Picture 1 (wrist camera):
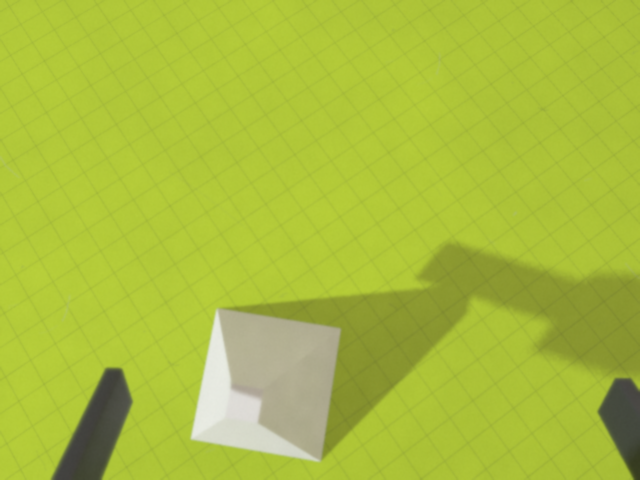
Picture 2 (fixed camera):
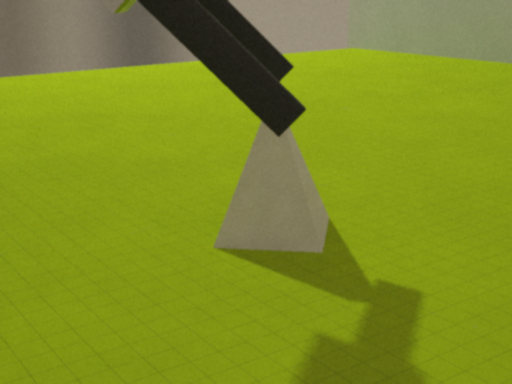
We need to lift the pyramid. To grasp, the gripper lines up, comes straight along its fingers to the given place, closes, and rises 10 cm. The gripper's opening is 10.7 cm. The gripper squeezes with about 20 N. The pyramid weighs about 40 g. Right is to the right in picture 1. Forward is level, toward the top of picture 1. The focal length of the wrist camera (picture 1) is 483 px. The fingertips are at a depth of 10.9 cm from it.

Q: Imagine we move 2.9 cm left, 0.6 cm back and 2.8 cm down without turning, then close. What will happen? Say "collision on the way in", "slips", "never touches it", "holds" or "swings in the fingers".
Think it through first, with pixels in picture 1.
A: Open fingertips: [62, 396] and [445, 404]
Their height above the table: 3.8 cm
Way in: clear.
The fingers overlap it by 1.2 cm from their tips.
Width at the pads: 2.1 cm
Once gripped, the pads press on it about 20° from head-on.
Weight: about 40 g
Center of mass: [262, 387]
The pads can hold that.
Answer: holds

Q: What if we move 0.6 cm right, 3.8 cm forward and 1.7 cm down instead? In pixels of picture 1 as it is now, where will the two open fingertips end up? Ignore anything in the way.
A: [183, 236] and [574, 243]

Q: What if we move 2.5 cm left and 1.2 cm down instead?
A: [46, 380] and [475, 388]

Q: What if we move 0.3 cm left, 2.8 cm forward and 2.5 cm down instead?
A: [157, 275] and [532, 282]
